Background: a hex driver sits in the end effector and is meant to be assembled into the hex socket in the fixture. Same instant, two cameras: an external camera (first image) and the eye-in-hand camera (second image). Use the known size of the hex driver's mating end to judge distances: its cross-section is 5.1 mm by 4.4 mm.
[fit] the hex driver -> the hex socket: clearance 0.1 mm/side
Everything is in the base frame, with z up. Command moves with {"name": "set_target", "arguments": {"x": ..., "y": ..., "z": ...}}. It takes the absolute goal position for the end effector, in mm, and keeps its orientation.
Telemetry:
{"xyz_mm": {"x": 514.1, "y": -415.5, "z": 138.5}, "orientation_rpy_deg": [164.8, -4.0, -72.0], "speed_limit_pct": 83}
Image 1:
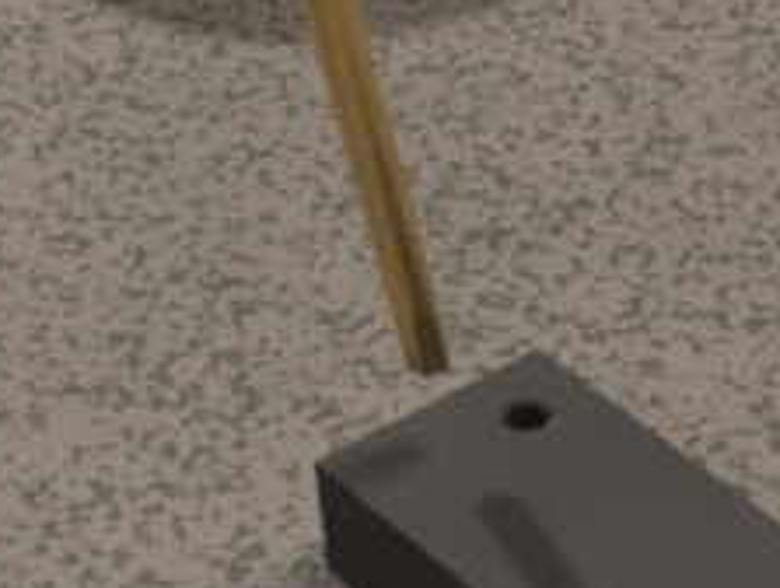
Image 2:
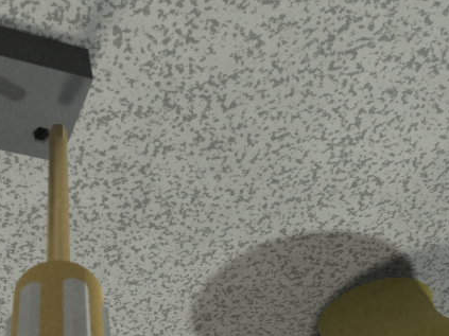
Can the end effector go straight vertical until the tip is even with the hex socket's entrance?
{"name": "set_target", "arguments": {"x": 514.1, "y": -415.5, "z": 125.7}}
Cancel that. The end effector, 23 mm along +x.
{"name": "set_target", "arguments": {"x": 537.1, "y": -415.5, "z": 138.5}}
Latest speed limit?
83%
